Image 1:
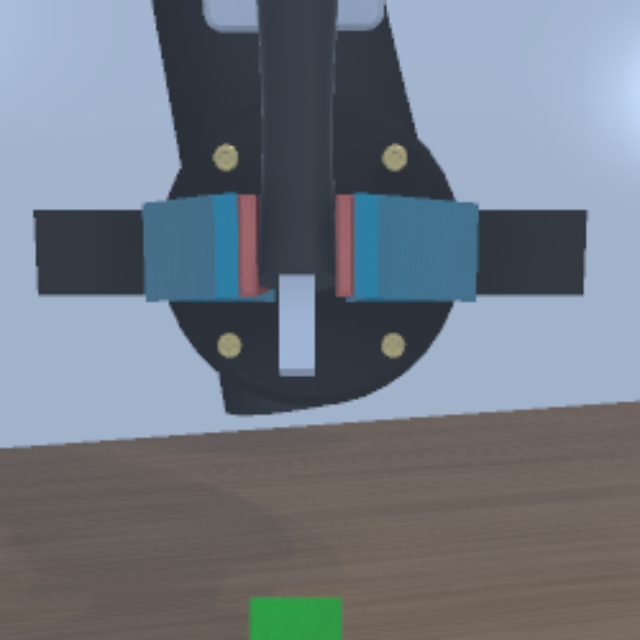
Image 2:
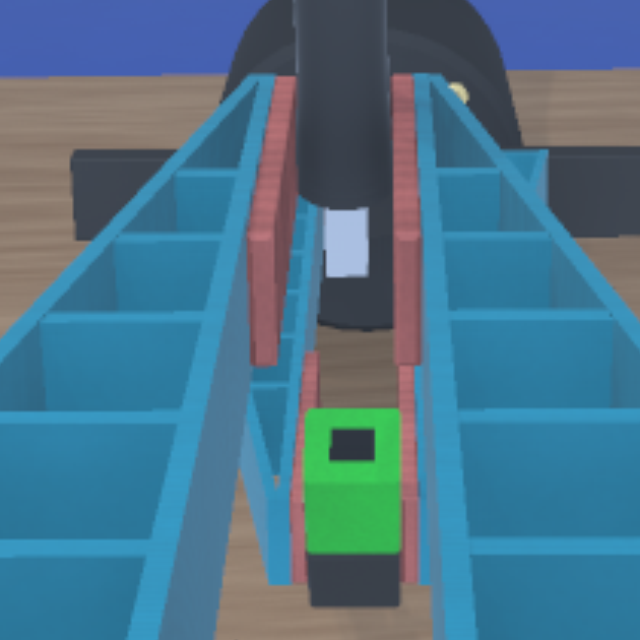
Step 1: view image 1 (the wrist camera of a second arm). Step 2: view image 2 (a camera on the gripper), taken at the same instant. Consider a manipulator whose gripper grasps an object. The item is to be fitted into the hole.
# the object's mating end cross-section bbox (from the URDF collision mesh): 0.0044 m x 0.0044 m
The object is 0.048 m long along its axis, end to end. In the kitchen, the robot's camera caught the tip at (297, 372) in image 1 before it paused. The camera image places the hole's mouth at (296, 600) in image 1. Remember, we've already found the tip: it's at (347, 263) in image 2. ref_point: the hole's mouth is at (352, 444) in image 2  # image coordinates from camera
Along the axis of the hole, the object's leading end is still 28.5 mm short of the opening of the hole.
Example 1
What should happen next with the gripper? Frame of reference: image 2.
It's lined up and straight, so guide it straight in.

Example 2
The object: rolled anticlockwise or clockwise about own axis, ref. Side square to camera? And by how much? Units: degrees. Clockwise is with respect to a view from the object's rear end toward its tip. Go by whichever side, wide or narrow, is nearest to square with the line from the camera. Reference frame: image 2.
clockwise, 2°
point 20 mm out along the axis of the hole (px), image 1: (297, 440)
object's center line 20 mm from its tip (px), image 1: (297, 214)
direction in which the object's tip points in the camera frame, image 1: [0.00, 1.00, -0.04]
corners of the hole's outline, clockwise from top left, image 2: (331, 428), (373, 428), (373, 461), (330, 461)
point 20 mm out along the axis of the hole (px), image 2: (348, 320)
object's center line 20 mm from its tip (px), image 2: (343, 114)
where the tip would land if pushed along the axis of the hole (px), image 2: (352, 444)
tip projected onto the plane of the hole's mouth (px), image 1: (296, 600)
